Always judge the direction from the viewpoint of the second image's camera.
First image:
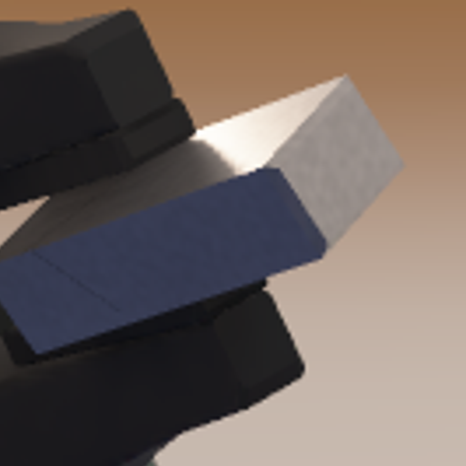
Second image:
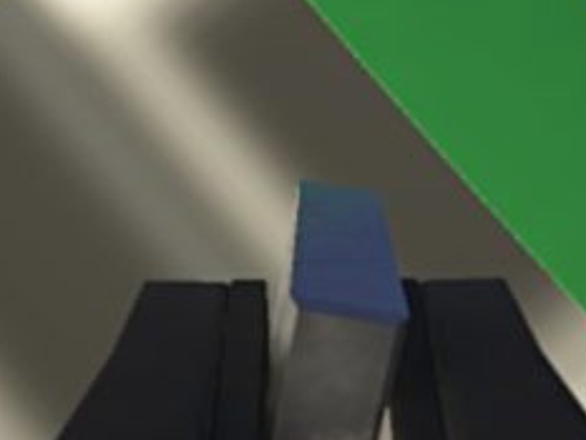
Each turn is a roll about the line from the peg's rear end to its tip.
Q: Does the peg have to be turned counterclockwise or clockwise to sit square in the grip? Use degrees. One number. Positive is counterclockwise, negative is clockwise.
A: 12
